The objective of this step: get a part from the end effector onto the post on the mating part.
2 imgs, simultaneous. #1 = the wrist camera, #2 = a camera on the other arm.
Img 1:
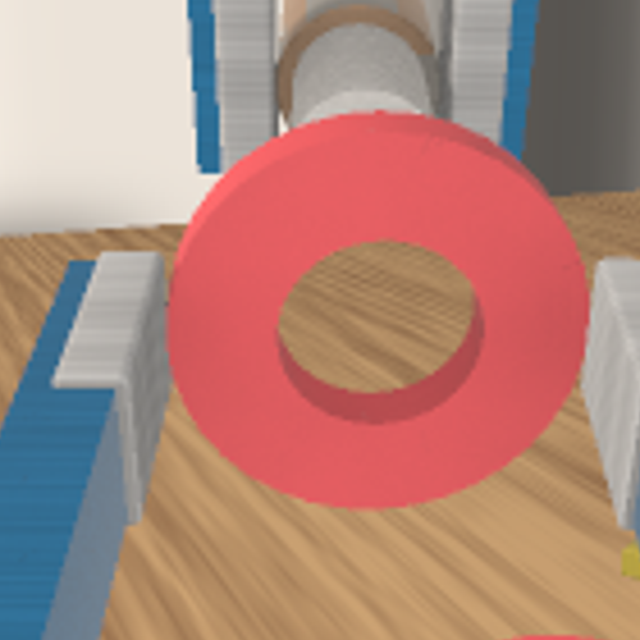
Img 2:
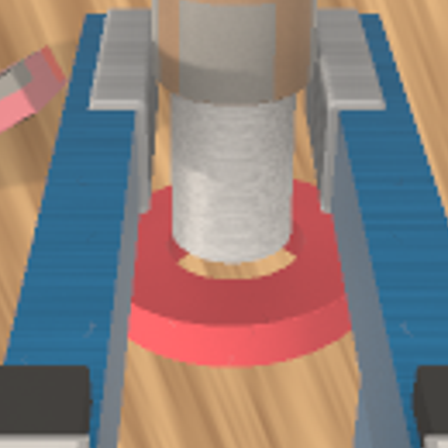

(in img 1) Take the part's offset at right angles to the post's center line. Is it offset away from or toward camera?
Away
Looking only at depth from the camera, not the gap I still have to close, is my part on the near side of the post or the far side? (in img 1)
It's on the far side.
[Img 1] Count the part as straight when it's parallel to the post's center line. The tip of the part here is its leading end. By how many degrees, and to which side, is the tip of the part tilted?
3° to the left
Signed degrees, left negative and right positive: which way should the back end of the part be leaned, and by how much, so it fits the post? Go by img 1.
-3°
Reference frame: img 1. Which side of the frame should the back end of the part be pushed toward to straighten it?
Left
